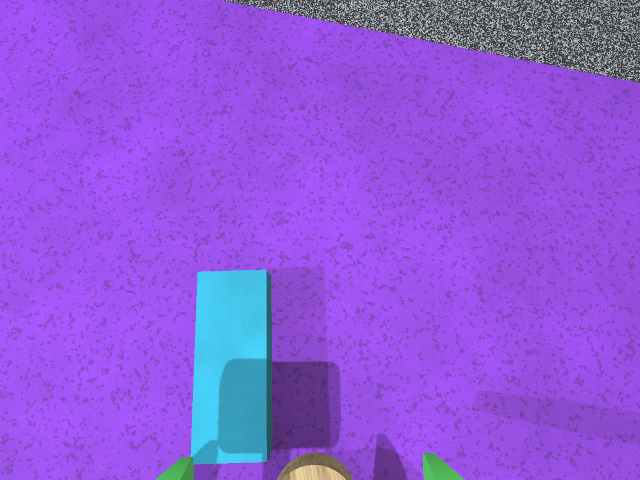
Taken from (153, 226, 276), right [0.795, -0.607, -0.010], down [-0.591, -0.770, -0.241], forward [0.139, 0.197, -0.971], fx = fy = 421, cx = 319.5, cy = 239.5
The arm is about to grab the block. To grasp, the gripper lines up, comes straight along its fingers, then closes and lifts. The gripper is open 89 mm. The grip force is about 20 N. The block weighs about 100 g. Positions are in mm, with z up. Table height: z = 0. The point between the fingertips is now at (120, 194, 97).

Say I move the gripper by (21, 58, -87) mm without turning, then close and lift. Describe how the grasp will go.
A finger hits the block on the way in.

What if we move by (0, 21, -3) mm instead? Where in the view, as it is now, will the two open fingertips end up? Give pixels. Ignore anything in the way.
(168, 418) and (387, 414)

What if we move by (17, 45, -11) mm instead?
(177, 345) and (379, 341)

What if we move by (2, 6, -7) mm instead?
(195, 444) and (413, 440)
